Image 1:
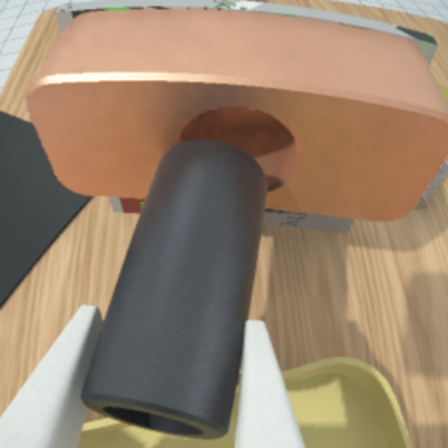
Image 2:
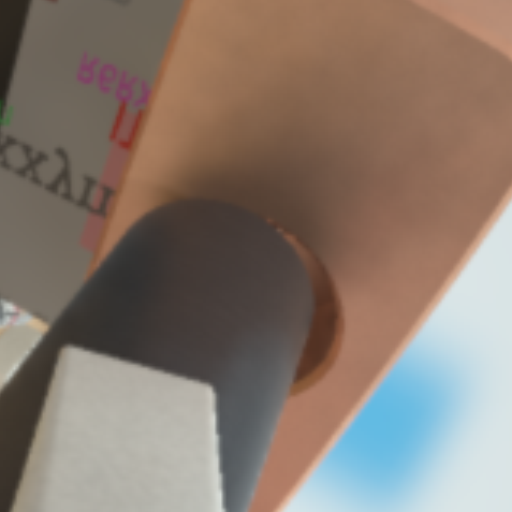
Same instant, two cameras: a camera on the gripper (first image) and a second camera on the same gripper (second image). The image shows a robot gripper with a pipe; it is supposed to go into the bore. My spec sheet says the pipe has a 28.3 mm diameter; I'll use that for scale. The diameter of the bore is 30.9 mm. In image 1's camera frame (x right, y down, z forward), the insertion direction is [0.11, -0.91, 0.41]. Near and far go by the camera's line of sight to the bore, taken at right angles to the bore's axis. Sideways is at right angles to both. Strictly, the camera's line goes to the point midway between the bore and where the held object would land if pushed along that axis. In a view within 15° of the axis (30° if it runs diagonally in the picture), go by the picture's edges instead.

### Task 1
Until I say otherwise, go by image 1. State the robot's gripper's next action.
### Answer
Swing the pipe's tail end 5° to the right and 3° away from the viewer, pivoting on its tip. Shift the pipe 5.7 mm to the right and 3.3 mm toward the viewer. Then guide it straight in.
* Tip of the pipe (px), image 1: (211, 182)
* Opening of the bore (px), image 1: (236, 156)
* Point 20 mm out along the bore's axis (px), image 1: (232, 219)
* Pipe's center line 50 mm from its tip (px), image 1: (164, 373)
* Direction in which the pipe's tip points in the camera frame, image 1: [0.20, -0.87, 0.45]
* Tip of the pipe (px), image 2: (209, 295)
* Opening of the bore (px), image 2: (231, 309)
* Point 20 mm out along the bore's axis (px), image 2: (179, 393)
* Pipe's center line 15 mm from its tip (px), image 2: (177, 355)
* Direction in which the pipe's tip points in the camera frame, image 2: [0.33, -0.58, 0.75]
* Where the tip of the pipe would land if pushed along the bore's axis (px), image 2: (226, 270)
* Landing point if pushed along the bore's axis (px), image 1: (213, 162)
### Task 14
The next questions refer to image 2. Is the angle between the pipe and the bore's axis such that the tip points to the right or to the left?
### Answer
Left
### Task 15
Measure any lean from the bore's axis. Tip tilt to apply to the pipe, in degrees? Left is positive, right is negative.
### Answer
-3°
